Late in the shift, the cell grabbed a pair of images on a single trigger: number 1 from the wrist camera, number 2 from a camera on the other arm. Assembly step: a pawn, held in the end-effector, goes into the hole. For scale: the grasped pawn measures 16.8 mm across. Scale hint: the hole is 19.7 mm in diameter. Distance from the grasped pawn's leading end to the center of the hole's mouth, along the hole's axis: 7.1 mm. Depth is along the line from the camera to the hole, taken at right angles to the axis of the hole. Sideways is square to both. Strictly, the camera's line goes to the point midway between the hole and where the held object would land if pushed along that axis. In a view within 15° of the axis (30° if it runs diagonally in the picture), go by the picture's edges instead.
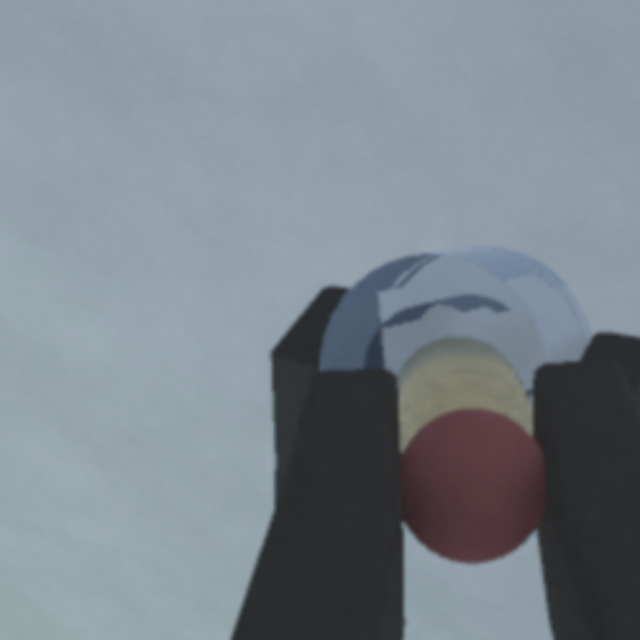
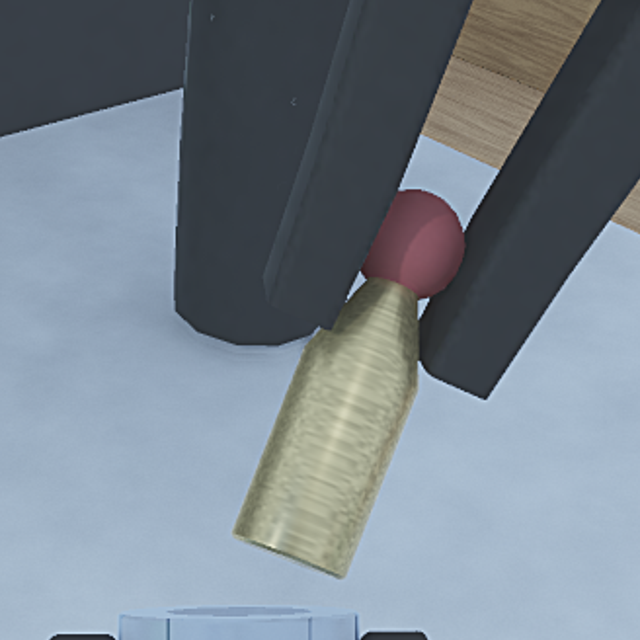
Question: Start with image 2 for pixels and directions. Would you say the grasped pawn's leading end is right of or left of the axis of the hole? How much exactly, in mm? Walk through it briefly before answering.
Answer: Leading end at x=286, y=559, hole at x=238, y=611
Gap along the axis ≈ 7.1 mm
Pushed straight in, it lands at x=287, y=611
Its miss has a component of 48.1 px right
Scale that way ≈ 7.38 px/mm
Offset = 48.1 / 7.38 = 6.5 mm
Final answer: 6.5 mm right

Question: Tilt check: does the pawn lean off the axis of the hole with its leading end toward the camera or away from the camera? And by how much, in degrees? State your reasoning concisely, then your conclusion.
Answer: If it were straight, the pawn would be seen about 89° from end-on
It's seen about 92° from end-on
Its back end leans 92 - 89 = 3° away from the camera, so its leading end points toward the camera
Final answer: 3° toward

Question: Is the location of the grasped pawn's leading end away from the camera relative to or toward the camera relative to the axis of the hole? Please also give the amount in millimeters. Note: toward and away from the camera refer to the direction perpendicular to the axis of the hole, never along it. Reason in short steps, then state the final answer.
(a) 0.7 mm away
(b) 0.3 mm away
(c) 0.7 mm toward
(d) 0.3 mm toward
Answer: Image 2: leading end at x=286, y=559, hole at x=238, y=611
Image 1: leading end at x=457, y=400, hole at x=431, y=377
Let g be the gap along the axis, d the offset away from image 2's camera, and s the offset to the right in image 2
s ≈ 6.5 mm
In image 2 it looks 7.0 mm out along the axis: 1.0 g + 0.06 d = 7.0
In image 1 it looks 3.9 mm across the axis (down is positive): -0.86 d + 0.51 s = 3.9
Solving: g = 7.0 mm, d = -0.7 mm
Final answer: c
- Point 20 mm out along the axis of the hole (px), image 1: x=371, y=398
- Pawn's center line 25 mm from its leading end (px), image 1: x=464, y=441
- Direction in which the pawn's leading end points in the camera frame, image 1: [-0.06, -0.10, 0.99]
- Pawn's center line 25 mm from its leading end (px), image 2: x=353, y=388
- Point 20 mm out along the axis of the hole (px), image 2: x=238, y=464
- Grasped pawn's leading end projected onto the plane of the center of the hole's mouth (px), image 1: x=476, y=393

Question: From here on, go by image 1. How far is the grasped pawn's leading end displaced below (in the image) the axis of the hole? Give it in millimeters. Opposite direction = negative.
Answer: 4.0

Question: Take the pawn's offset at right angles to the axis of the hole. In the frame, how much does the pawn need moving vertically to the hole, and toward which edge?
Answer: 4.0 mm, toward the top edge
